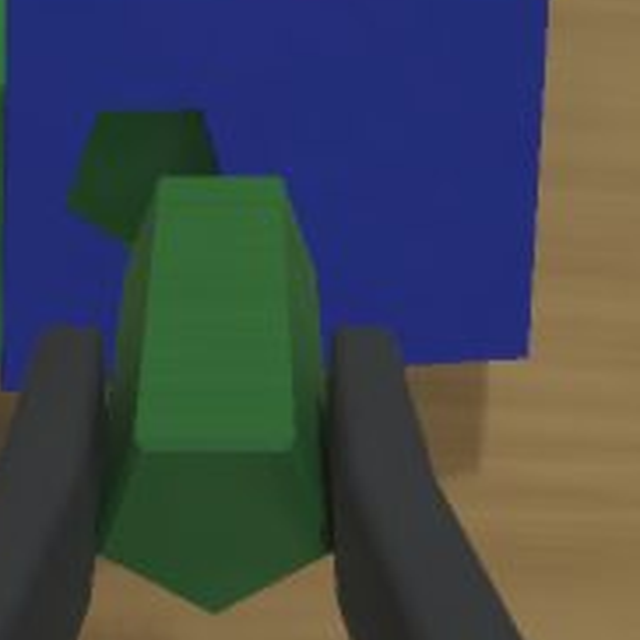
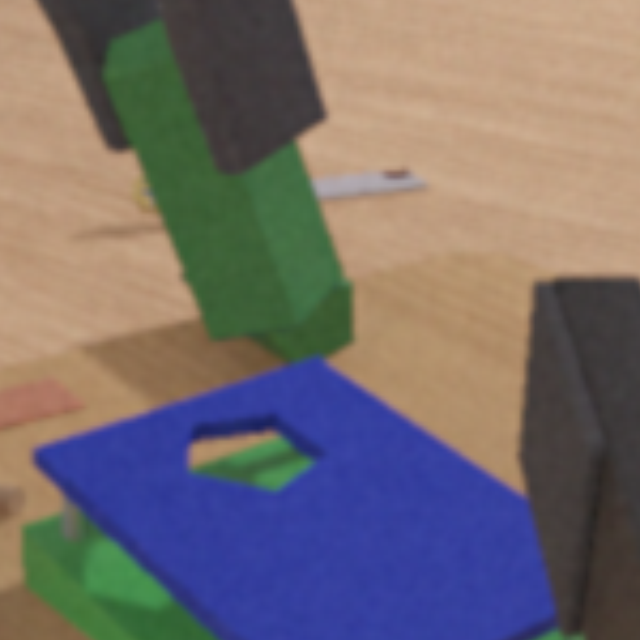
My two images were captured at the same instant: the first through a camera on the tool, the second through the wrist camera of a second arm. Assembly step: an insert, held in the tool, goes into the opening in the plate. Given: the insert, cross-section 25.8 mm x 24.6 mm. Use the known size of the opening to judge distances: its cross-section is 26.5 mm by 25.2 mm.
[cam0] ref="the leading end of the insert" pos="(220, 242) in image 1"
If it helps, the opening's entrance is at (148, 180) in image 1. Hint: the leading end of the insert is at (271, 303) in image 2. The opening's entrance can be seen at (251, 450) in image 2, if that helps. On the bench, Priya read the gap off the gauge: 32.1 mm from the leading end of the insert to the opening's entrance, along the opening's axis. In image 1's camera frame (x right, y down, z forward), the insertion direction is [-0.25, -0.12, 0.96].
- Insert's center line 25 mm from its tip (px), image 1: (218, 362)
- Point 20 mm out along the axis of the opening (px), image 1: (171, 215)
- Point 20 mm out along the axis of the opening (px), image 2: (255, 353)
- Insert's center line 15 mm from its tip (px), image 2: (242, 228)
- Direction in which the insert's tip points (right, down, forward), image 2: [0.30, 0.83, 0.48]
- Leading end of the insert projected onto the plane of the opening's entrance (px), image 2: (263, 462)
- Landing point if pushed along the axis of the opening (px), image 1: (177, 182)
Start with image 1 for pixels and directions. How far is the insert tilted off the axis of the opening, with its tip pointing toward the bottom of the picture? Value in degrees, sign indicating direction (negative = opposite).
-17
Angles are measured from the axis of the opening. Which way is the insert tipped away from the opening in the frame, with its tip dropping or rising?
rising
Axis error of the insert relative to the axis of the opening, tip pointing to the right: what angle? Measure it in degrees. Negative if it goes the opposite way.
12
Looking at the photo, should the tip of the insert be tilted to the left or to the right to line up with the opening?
To the left.
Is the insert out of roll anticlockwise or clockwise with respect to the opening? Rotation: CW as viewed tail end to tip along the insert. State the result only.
Anticlockwise
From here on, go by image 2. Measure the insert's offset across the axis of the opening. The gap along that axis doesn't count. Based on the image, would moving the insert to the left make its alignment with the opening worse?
No
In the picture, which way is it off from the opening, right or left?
right
